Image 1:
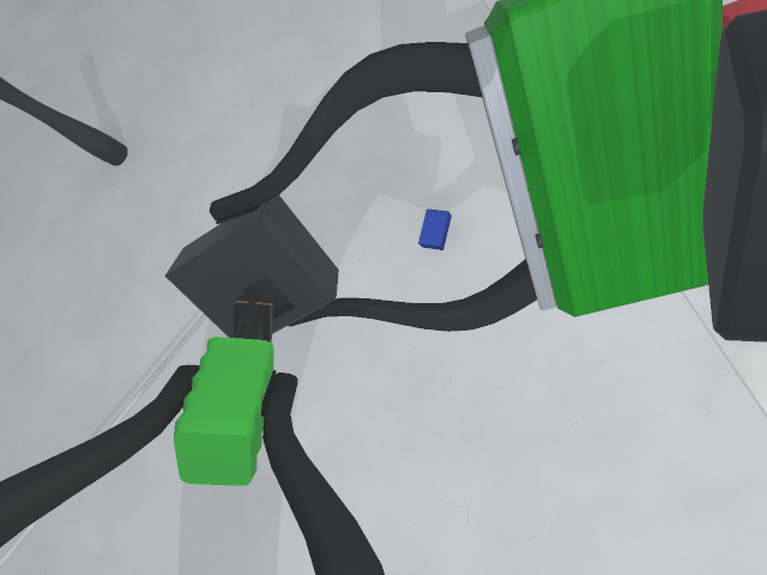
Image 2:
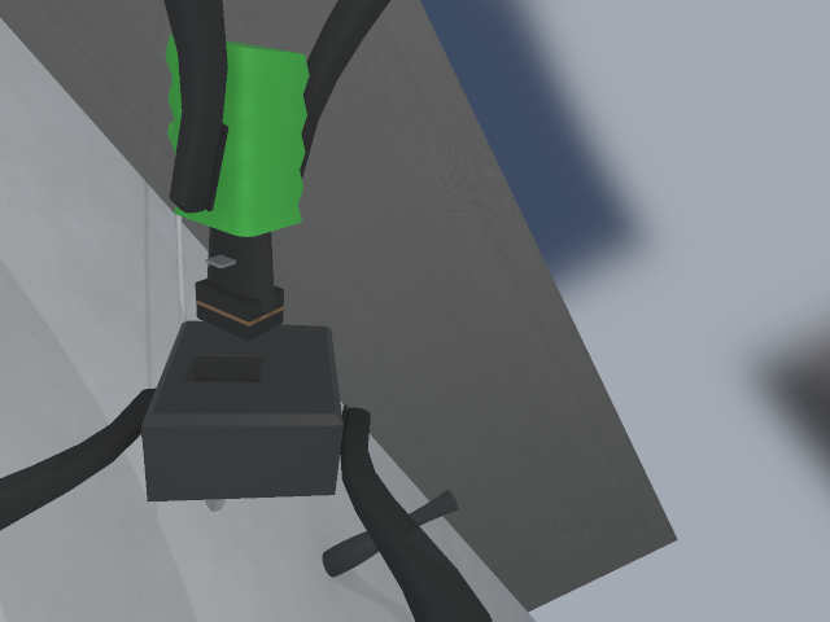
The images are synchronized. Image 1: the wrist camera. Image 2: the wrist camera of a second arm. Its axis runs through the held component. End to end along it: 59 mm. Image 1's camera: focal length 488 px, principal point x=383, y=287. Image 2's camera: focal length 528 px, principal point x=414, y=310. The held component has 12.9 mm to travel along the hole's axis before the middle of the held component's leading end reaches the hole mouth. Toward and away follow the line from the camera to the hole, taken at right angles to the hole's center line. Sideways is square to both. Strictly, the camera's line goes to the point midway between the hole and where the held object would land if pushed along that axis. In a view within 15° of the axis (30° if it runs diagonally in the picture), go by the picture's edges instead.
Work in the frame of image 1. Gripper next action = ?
Roll the held component 39° counterclockwise, as seen from its rear end. Move the held component 2.5 mm right and 2.2 mm away from the camera. Then push it straight in.
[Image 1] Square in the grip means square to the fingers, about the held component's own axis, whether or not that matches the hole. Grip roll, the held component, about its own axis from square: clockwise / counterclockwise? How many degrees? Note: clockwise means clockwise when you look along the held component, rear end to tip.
0°
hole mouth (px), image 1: x=268, y=299
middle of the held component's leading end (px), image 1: x=256, y=314
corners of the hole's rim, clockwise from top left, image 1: x=241, y=291, x=266, y=276, x=294, y=307, x=270, y=321
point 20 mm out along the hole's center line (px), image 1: x=258, y=334
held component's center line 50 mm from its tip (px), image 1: x=222, y=431
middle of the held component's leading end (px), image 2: x=240, y=322
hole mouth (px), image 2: x=225, y=367
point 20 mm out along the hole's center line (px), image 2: x=225, y=293
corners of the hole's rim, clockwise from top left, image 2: x=193, y=354, x=261, y=356, x=259, y=381, x=185, y=380
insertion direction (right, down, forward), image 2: [-0.15, 0.89, 0.42]
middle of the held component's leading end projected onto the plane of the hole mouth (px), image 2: x=239, y=368
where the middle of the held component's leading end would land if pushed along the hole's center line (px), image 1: x=263, y=293
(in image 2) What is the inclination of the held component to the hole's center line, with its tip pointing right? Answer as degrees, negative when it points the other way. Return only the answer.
1
